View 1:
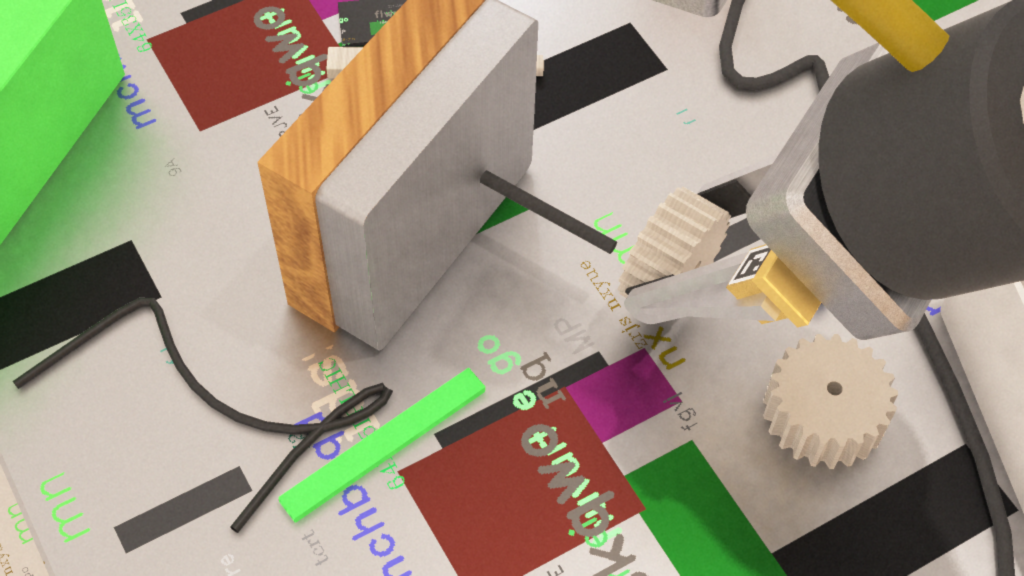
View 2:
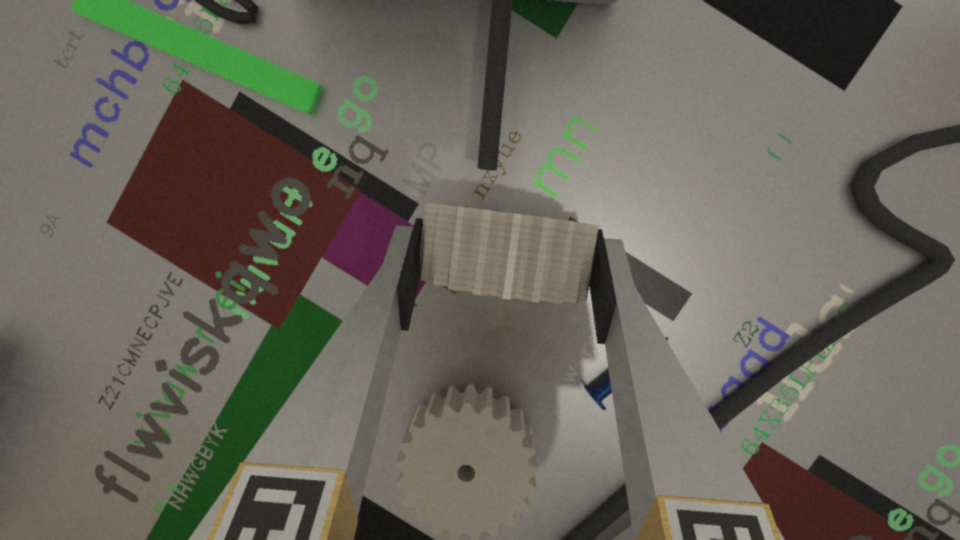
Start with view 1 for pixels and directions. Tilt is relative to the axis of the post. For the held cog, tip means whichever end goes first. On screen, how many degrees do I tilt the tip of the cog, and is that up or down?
2°, down
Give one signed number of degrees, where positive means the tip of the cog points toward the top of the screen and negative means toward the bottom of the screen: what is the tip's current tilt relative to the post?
2
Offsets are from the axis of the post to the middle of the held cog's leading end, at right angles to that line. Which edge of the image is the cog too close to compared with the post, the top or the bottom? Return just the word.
top
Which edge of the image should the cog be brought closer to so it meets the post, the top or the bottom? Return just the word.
bottom
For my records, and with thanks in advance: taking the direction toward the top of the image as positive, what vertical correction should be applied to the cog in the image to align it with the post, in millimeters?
-9.0 mm
